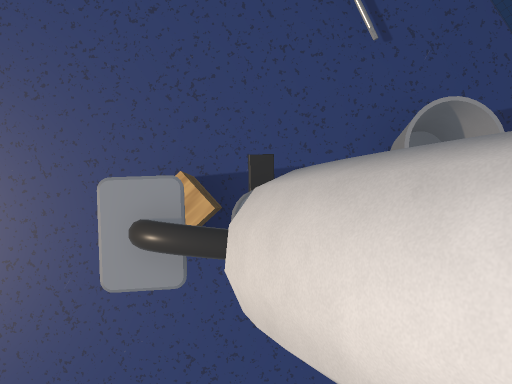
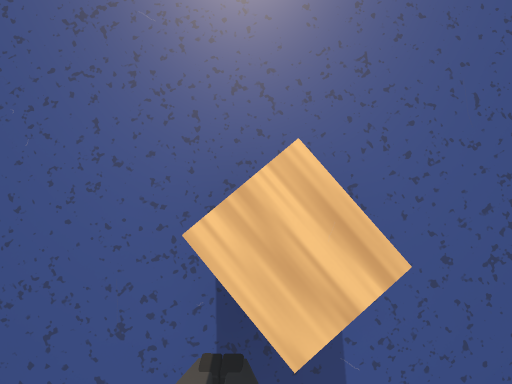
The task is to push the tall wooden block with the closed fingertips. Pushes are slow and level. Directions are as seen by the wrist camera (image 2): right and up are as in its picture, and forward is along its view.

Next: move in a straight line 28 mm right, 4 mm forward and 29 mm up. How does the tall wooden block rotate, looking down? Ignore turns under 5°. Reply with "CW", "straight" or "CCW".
CCW
